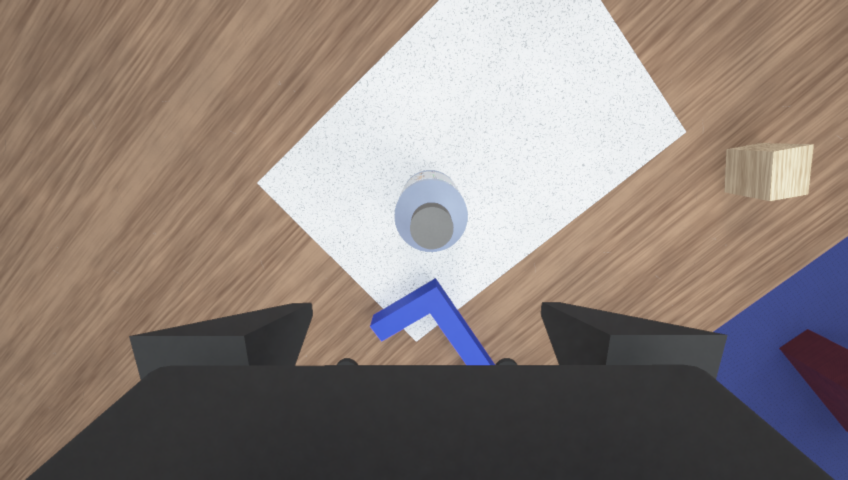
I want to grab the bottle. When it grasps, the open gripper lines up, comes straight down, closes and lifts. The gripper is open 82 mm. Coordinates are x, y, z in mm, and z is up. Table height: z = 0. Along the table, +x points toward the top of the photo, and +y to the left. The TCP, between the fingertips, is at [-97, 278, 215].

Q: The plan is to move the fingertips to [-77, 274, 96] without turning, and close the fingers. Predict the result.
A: It slips out as the fingers close.

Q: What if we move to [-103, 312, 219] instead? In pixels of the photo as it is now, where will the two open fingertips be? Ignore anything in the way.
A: [213, 328] and [445, 328]

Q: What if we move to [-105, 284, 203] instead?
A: [309, 312] and [514, 312]
